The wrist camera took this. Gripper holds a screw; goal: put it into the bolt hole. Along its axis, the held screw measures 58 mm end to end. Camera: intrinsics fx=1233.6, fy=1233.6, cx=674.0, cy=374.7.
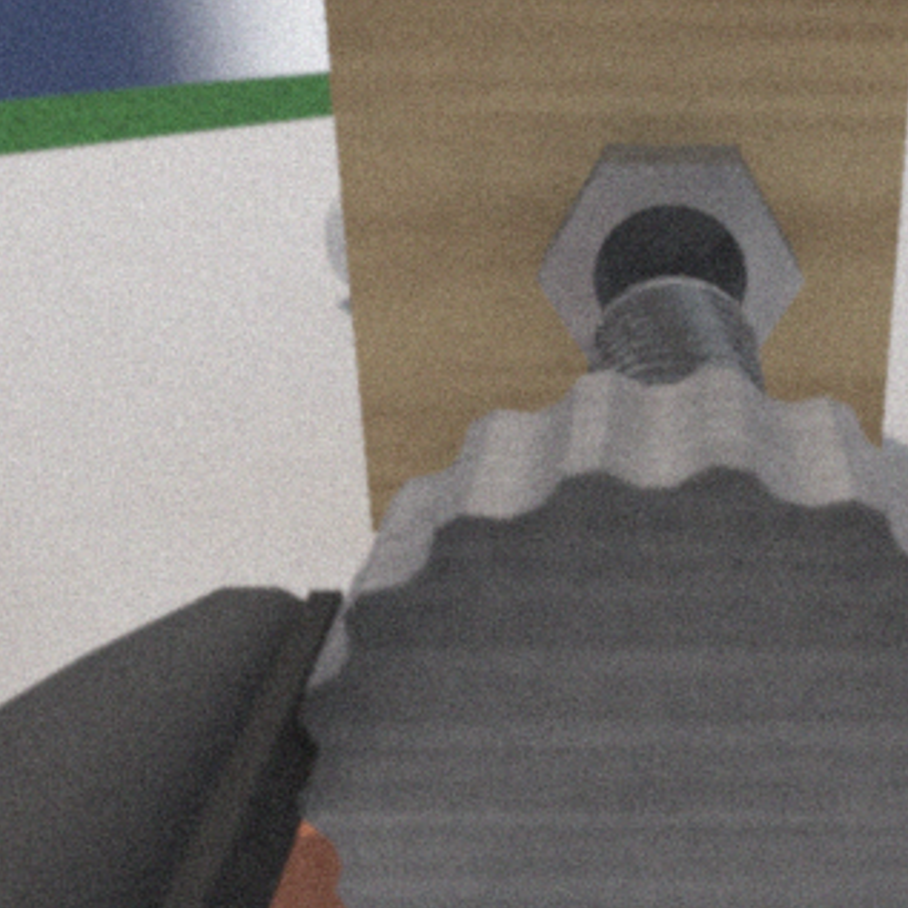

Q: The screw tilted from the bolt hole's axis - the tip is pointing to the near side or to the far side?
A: near side
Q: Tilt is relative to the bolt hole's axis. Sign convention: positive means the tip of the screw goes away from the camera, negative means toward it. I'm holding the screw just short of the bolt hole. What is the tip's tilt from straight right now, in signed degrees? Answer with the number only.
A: -2
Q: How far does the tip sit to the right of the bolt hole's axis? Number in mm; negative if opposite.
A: 0.4
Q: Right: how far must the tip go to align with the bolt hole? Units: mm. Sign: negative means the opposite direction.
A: -0.4
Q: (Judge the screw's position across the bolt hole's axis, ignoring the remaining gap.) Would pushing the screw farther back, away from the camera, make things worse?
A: Yes
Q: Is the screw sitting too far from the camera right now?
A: Yes
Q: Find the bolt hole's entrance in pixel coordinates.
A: (670, 279)
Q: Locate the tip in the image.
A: (674, 351)
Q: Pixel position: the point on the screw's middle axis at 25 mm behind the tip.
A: (674, 480)
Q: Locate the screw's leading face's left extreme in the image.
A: (597, 351)
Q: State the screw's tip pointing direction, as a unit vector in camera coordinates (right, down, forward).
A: [0.00, -0.41, 0.91]
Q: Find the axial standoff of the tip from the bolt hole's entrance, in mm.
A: 20.3 mm
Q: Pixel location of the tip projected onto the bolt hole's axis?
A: (669, 345)
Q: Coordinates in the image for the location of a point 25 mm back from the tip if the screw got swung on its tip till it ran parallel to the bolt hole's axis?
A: (675, 471)
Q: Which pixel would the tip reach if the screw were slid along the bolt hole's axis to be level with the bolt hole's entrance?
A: (674, 285)
